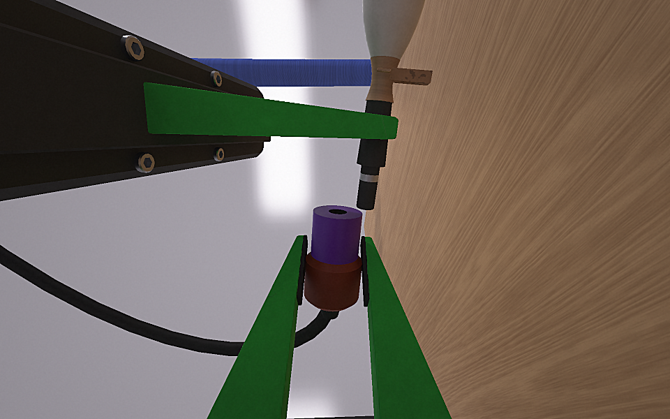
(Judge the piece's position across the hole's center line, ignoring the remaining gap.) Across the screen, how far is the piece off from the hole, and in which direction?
8 mm to the right
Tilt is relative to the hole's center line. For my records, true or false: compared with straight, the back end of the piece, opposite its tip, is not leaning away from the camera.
True
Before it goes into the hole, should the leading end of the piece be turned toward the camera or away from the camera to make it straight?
toward
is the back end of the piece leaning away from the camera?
no
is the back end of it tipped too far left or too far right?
right
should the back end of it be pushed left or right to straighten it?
left
